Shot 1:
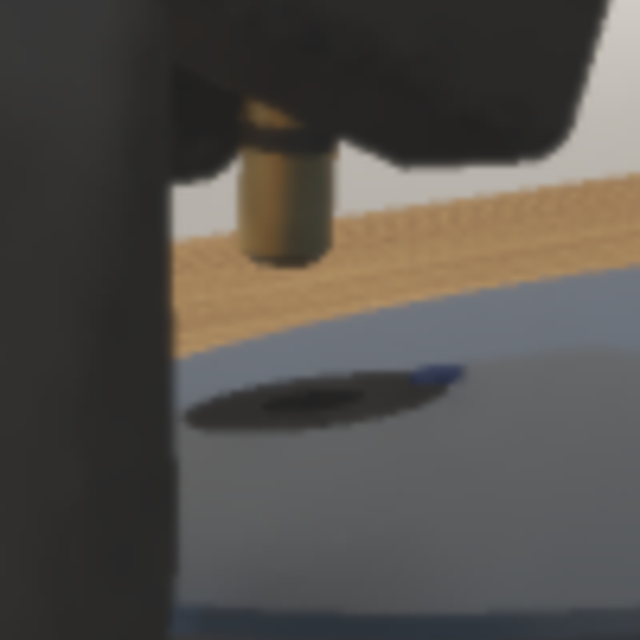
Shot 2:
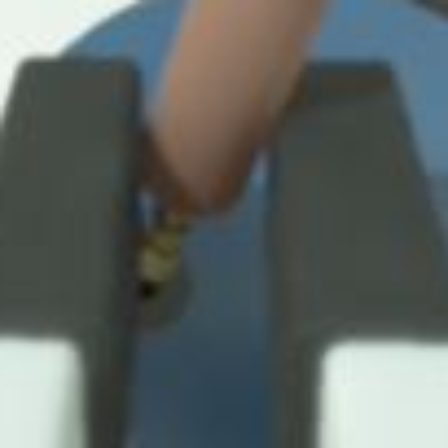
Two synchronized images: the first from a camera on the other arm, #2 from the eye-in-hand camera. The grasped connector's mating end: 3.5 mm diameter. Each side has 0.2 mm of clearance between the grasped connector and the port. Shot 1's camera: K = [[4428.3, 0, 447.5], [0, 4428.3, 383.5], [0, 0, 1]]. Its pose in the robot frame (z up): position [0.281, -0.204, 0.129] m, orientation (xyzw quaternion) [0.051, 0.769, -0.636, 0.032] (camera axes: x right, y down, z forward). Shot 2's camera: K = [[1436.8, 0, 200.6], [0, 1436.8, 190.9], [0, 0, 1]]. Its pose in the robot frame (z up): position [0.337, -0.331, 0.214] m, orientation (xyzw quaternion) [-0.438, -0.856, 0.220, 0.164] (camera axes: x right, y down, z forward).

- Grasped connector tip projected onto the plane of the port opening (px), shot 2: (149, 295)
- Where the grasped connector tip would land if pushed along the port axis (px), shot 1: (301, 411)
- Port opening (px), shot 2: (139, 283)
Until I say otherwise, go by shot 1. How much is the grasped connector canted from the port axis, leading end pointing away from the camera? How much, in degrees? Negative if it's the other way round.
4
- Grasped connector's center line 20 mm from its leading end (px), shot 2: (209, 123)
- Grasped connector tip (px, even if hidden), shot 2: (153, 266)
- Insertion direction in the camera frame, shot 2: [-0.09, 0.52, 0.85]
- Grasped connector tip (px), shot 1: (283, 260)
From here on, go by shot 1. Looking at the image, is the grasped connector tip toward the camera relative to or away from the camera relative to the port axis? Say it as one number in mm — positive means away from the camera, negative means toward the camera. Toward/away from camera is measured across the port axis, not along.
-1.5
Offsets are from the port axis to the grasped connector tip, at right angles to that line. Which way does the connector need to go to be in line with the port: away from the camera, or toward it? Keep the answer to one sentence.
It needs to go away from the camera.
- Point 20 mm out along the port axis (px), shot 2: (152, 165)
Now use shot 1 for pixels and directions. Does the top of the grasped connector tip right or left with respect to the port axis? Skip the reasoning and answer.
Right
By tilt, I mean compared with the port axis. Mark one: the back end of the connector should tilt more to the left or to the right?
left
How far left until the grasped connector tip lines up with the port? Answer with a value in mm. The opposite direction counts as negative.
-0.5
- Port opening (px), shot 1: (315, 402)
